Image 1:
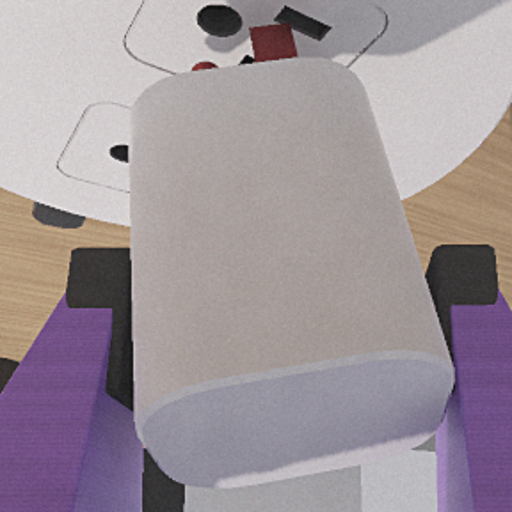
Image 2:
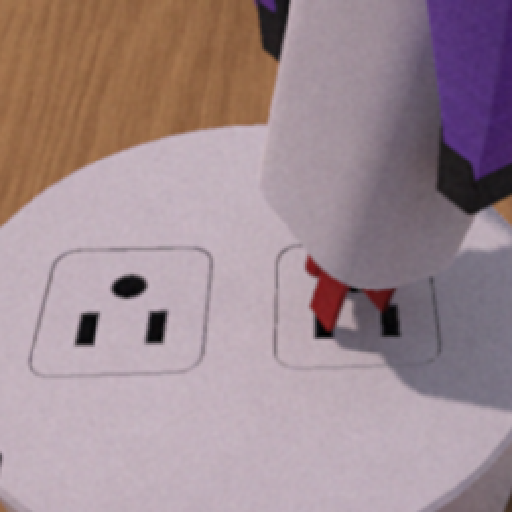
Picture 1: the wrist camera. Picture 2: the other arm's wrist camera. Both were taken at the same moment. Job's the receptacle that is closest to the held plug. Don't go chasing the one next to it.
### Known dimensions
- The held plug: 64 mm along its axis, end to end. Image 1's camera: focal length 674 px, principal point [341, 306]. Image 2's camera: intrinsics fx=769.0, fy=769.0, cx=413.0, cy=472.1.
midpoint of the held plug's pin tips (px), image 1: [242, 67]
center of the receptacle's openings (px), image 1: [254, 35]
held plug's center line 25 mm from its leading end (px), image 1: [261, 178]
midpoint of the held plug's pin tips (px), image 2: [333, 291]
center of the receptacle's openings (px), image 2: [355, 302]
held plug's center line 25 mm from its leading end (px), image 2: [369, 184]
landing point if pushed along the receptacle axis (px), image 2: [334, 303]
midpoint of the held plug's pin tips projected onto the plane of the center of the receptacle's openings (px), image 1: [242, 51]
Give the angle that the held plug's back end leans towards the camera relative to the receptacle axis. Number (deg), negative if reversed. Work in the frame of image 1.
+15
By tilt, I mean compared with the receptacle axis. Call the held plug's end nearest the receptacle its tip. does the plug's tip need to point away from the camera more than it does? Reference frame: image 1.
no
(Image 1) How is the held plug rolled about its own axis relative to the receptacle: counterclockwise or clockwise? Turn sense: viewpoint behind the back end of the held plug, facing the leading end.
counterclockwise
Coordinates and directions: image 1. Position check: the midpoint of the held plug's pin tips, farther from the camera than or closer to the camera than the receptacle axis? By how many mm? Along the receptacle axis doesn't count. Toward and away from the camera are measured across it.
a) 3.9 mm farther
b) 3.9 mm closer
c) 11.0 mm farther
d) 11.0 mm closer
a
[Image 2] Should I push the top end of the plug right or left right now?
Left
